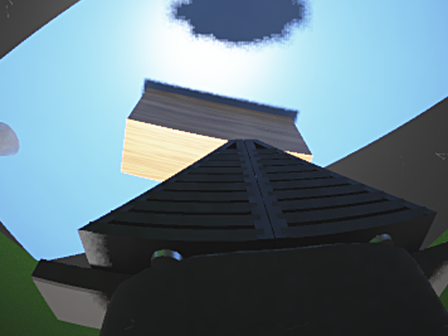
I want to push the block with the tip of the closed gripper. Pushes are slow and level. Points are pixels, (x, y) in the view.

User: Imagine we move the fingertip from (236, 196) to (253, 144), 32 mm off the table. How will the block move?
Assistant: It slides, and turns counterclockwise by about 30° (seen from above).
